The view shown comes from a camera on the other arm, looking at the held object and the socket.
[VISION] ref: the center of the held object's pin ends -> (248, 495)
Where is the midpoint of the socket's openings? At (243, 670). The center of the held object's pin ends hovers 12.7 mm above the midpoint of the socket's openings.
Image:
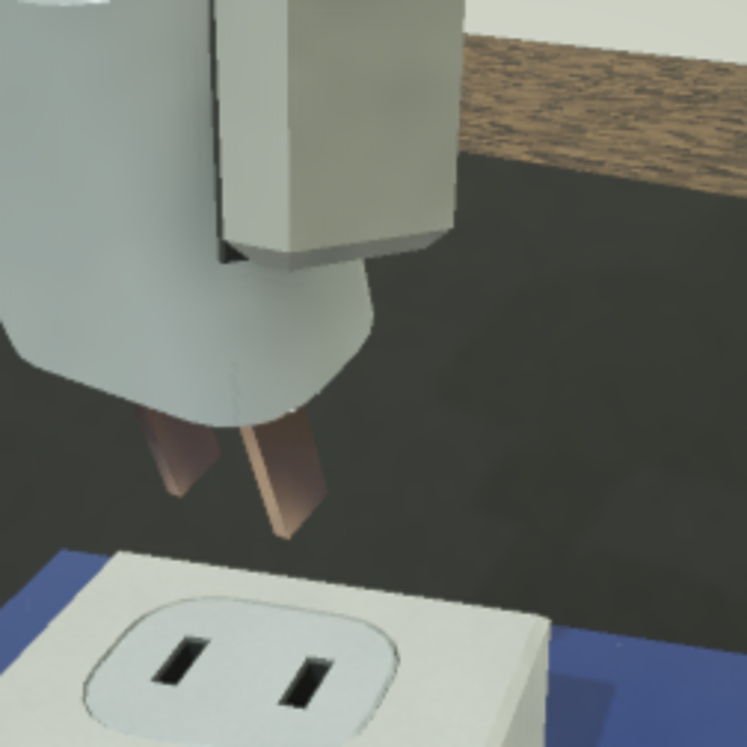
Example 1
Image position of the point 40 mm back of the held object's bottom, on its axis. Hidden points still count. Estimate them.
(94, 53)

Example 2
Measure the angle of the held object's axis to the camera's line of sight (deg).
49°

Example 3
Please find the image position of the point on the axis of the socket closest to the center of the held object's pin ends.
(225, 553)

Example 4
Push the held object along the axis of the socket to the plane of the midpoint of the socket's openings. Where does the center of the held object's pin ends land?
(263, 609)

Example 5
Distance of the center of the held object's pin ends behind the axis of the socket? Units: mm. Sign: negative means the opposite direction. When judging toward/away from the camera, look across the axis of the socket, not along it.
10

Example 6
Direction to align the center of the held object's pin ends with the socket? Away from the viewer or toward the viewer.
toward

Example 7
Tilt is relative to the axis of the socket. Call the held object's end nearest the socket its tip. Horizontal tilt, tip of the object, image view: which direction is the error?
Right

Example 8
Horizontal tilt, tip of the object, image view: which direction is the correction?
Left

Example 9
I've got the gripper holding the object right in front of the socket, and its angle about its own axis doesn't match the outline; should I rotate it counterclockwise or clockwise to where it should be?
Rotate it 17° counterclockwise.

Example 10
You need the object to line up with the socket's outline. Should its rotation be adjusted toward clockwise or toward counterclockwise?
It should be adjusted toward counterclockwise.

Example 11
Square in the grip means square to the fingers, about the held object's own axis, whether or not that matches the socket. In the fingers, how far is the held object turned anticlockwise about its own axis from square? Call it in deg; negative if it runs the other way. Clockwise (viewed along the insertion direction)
3

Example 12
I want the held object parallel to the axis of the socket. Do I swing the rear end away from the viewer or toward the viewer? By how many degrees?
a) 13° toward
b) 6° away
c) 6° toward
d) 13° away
d

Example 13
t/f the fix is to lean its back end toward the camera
false
